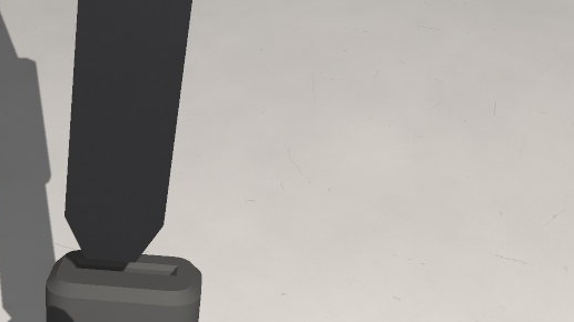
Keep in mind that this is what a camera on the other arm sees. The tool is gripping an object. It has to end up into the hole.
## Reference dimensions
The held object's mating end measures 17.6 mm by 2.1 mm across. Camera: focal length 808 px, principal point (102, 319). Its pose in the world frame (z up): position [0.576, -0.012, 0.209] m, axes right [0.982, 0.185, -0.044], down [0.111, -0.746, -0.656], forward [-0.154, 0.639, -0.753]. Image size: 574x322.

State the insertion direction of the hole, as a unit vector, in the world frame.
[0.00, -0.36, -0.93]
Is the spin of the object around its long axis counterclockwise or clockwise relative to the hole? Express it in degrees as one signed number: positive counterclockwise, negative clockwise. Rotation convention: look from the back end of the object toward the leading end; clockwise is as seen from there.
5
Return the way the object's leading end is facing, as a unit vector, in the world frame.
[-0.06, -0.35, -0.94]
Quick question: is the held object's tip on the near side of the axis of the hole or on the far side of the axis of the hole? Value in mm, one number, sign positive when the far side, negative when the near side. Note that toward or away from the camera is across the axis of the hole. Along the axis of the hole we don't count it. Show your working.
Leading end at (110, 259), hole at (124, 266)
Gap along the axis ≈ 4.7 mm
Pushed straight in, it lands at (109, 282)
Its miss has a component of 16.3 px to the near side
Scale that way ≈ 2.23 px/mm
Offset = 16.3 / 2.23 = 7.3 mm
=> -7.3
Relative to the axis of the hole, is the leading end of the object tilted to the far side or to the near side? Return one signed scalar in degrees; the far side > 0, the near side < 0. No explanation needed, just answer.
1
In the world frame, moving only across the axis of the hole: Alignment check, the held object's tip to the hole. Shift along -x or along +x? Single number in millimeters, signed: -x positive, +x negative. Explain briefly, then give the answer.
Move right ≈ 2.7 mm, along [0.99, 0.15, -0.06]
Move to the far side ≈ 7.3 mm, along [-0.16, 0.92, -0.36]
x: 2.7 × 0.99 + 7.3 × -0.16 = 1.5 mm
=> -1.5
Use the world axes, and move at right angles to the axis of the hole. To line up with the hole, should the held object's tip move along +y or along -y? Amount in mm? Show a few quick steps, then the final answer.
Move right ≈ 2.7 mm, along [0.99, 0.15, -0.06]
Move to the far side ≈ 7.3 mm, along [-0.16, 0.92, -0.36]
y: 2.7 × 0.15 + 7.3 × 0.92 = 7.1 mm
=> 7.1 mm +y
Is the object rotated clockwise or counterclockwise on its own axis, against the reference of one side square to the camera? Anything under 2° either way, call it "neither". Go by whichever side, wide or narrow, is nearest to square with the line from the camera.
neither
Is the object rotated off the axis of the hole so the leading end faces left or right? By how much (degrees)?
3° left
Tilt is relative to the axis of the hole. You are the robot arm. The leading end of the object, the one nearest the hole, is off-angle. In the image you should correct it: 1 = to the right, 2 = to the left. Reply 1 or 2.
1
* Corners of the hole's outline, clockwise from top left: (78, 259), (172, 267), (171, 273), (76, 266)
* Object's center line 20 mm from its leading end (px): (120, 153)
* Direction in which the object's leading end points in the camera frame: [-0.08, 0.87, 0.49]
